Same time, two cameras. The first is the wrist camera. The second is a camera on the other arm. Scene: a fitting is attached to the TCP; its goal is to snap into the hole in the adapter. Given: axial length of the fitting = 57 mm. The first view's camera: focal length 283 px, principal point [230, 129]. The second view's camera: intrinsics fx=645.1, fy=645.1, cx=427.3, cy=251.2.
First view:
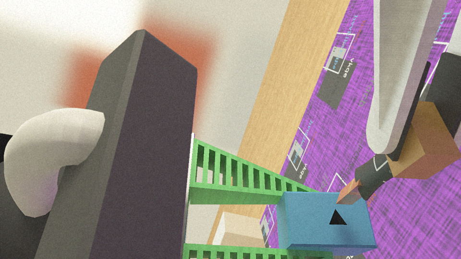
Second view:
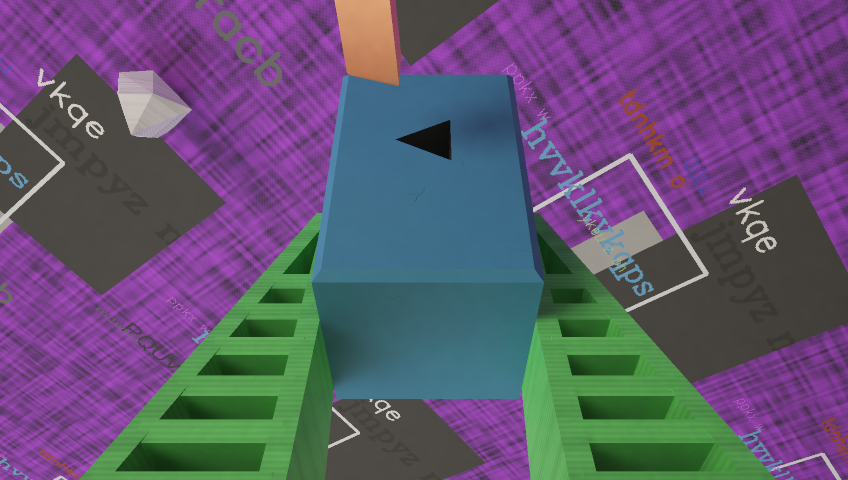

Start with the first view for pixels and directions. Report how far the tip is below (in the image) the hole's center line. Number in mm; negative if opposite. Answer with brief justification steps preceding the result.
Tip at [342, 199], hole at [337, 219]
Gap along the axis ≈ 10.1 mm
Pushed straight in, it lands at [334, 206]
Its miss has a component of 13.1 px up in the image
Scale that way ≈ 2.17 px/mm
Offset = 13.1 / 2.17 = 6.0 mm
Answer: -6.0

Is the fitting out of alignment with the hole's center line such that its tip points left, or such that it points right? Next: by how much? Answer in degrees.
Left, 6 deg

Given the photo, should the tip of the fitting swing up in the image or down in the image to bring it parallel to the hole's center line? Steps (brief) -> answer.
Tip at [342, 199]
50 mm back along its center line: [414, 139]
If it were straight, that would be at [402, 148]
The difference has a component of 11.0 px up in the image
At about 3.13 px/mm, that's 11.0 / 3.13 = 3.5 mm
Its back end leans asin(3.5 / 50) = 4° that way, so its tip points down in the image
Answer: Up

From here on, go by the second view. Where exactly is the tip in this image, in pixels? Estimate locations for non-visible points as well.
[382, 72]

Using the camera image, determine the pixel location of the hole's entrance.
[432, 139]

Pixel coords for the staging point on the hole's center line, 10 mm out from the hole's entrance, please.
[432, 74]

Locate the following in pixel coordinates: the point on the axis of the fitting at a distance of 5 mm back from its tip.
[377, 33]

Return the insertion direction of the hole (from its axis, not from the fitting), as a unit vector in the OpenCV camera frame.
[0.00, 0.66, 0.75]

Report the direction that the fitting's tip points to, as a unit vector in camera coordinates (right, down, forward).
[0.07, 0.73, 0.68]

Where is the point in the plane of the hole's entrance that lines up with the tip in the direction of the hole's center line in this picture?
[386, 139]

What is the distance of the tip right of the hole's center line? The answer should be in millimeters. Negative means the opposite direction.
-6.1
